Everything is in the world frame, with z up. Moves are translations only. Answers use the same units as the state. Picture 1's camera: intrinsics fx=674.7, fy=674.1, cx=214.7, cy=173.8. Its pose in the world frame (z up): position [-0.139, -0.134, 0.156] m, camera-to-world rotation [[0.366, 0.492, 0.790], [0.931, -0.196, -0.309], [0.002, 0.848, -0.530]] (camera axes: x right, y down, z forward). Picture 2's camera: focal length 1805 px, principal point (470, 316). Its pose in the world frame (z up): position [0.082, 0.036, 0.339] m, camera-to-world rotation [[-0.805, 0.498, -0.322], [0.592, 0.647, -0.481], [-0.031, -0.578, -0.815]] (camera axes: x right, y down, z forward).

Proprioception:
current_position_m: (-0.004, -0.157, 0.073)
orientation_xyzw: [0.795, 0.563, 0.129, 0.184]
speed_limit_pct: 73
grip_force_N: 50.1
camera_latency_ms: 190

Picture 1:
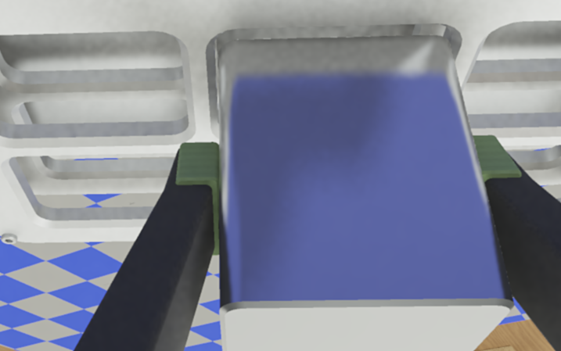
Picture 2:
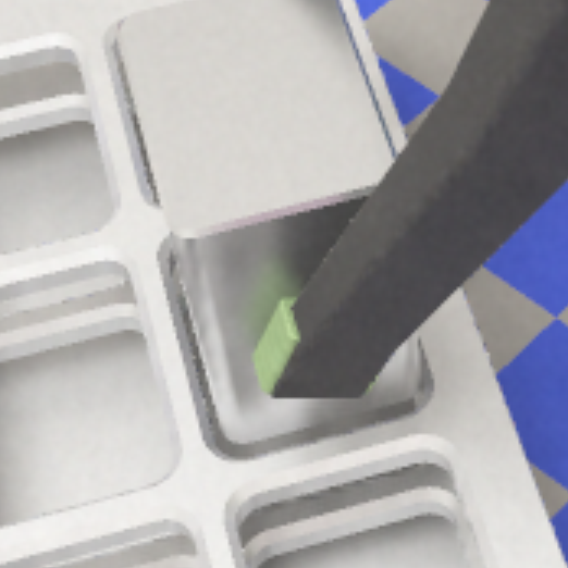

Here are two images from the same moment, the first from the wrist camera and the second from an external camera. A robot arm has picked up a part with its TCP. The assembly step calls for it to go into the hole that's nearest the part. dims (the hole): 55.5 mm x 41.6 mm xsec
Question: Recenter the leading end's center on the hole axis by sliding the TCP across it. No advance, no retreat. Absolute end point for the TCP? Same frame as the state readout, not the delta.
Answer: (-0.003, -0.157, 0.073)
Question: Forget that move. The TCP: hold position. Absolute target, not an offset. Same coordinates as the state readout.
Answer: (-0.004, -0.157, 0.073)
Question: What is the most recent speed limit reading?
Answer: 73%
